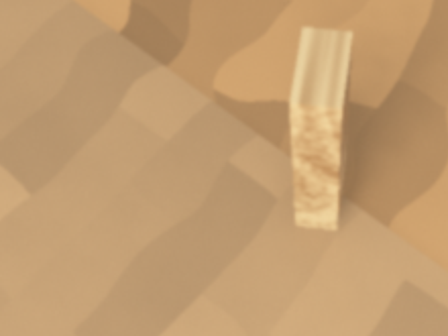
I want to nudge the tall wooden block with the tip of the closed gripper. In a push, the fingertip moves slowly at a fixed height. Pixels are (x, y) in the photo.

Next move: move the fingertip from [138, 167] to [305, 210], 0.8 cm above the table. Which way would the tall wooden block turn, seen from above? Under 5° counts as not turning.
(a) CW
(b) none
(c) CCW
c
